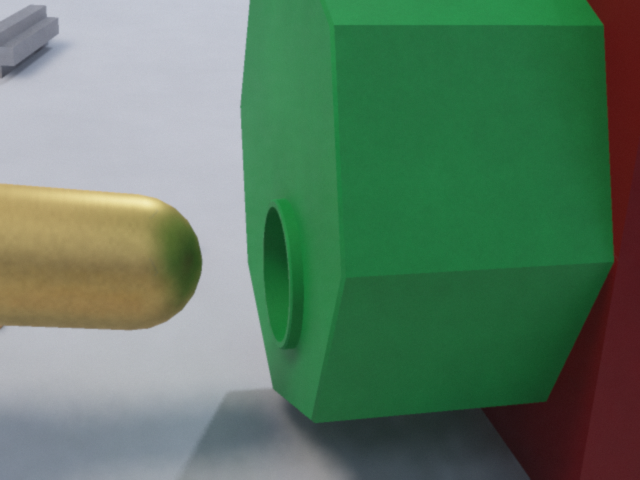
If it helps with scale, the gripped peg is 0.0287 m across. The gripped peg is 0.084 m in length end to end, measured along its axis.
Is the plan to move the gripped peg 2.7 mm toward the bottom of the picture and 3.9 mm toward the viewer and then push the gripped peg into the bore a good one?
No. Swing the gripped peg's tail end 6° toward the bottom of the picture and 5° away from the viewer, pivoting on its tip. Then make that move, and guide it straight in.

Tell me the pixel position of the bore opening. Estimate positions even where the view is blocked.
(275, 274)

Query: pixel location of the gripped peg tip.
(199, 266)

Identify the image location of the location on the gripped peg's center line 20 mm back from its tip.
(105, 260)

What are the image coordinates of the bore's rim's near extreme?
(288, 274)

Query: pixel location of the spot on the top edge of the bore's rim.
(271, 206)

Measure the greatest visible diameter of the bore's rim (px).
135

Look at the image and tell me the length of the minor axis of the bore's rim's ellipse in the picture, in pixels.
25

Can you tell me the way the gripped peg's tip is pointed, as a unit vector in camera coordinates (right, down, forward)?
[0.95, 0.07, 0.30]

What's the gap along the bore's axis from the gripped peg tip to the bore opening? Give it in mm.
15.7 mm

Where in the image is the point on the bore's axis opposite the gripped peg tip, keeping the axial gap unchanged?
(202, 278)

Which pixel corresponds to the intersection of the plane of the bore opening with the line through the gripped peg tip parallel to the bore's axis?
(271, 262)

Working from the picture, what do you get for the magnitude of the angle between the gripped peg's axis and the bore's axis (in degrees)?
8
